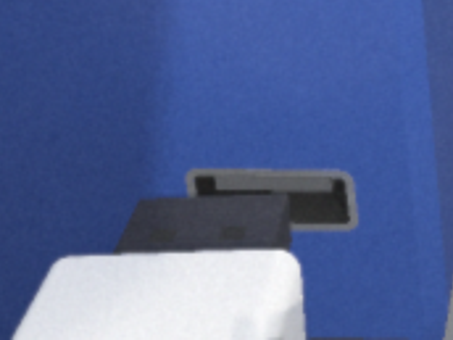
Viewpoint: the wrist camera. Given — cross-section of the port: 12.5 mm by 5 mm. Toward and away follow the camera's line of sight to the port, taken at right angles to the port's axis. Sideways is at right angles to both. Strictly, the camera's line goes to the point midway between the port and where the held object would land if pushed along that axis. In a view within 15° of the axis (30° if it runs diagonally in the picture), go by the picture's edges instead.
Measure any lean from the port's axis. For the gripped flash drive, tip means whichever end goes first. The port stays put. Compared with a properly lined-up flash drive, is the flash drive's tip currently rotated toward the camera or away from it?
The tip is rotated 13° away from the camera.

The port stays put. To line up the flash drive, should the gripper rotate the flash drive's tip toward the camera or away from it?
Rotate the tip 13° toward the camera.

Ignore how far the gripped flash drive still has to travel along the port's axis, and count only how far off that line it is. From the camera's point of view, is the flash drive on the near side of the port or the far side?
The far side.

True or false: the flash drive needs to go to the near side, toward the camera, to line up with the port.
True

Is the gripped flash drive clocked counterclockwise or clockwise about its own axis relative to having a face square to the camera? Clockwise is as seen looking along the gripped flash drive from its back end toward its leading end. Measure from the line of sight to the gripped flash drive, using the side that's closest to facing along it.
counterclockwise

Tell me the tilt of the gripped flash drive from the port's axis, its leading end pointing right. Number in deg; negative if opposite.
0
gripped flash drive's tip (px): (216, 220)
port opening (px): (272, 199)
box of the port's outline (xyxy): [193, 174, 350, 224]
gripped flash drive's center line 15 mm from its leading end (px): (170, 337)
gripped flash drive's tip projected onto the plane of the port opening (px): (224, 198)
